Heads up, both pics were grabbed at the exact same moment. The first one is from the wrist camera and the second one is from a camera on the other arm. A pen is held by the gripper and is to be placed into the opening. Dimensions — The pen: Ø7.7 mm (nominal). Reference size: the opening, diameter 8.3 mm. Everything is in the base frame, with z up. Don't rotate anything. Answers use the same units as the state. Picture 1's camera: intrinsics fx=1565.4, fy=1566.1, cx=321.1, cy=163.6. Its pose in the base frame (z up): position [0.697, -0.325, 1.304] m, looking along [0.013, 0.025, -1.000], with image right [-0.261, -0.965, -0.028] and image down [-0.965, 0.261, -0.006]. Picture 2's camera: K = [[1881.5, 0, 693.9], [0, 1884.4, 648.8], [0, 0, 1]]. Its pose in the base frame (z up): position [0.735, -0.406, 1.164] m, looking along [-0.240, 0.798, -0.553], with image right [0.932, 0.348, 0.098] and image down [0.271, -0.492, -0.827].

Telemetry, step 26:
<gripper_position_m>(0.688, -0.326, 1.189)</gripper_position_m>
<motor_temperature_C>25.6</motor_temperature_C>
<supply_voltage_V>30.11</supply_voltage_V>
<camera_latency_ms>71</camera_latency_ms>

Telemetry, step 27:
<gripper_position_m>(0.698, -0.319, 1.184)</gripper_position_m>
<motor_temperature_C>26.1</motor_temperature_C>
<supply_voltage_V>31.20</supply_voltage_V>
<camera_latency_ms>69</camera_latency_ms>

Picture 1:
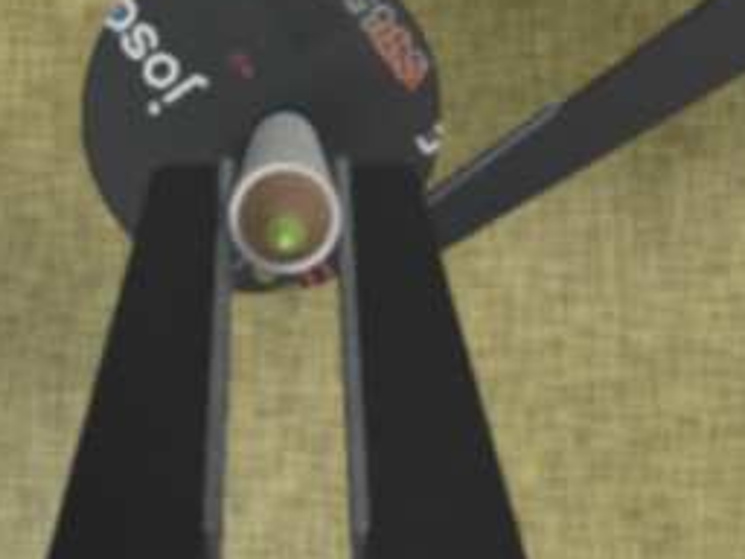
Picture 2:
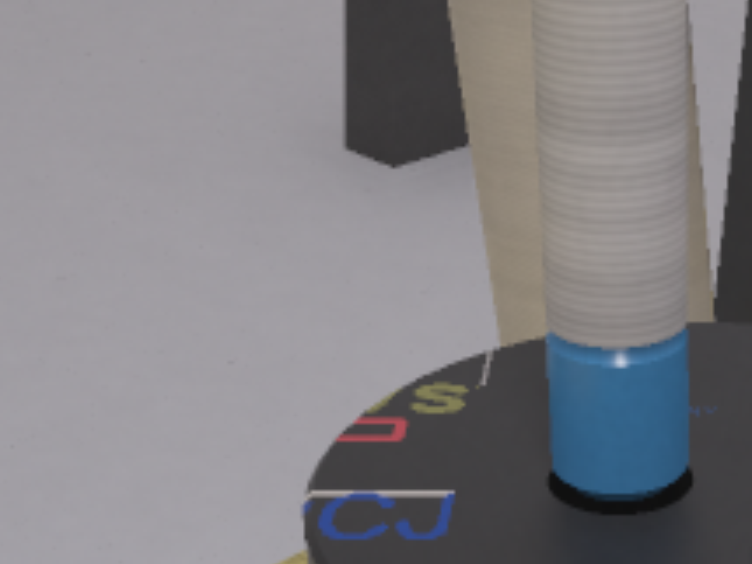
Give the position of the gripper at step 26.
(0.688, -0.326, 1.189)
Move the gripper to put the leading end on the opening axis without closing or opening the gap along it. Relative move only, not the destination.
(0.000, 0.000, 0.000)
